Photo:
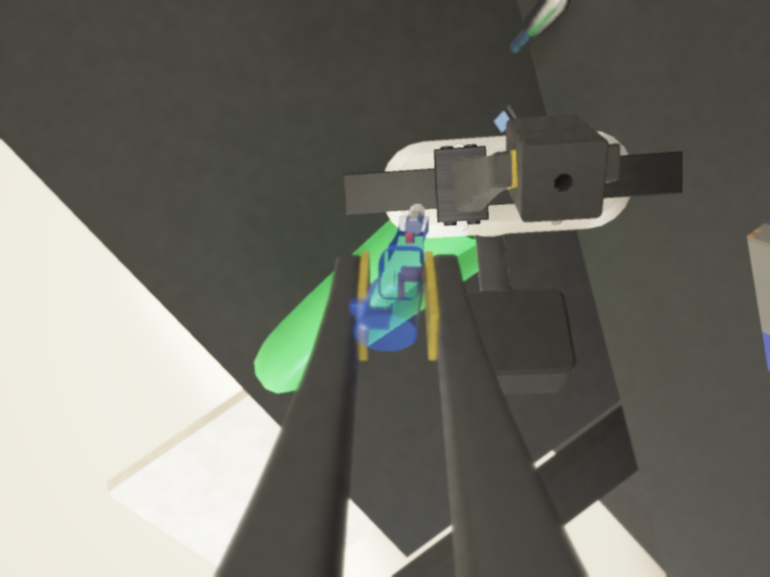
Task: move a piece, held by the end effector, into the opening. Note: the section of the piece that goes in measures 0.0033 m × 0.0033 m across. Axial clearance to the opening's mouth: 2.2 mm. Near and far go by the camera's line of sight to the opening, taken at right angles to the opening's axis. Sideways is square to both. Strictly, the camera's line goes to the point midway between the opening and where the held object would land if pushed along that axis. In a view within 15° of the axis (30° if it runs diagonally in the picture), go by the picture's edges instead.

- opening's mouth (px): [563, 182]
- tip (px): [417, 211]
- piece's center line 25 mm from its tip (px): [408, 246]

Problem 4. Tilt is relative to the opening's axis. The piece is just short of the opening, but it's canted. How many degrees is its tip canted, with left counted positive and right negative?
-1.5°
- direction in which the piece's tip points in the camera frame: [0.12, -0.37, 0.92]
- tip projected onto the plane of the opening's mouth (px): [417, 207]

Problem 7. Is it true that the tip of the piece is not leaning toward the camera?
Yes

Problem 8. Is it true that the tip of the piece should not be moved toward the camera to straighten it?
No
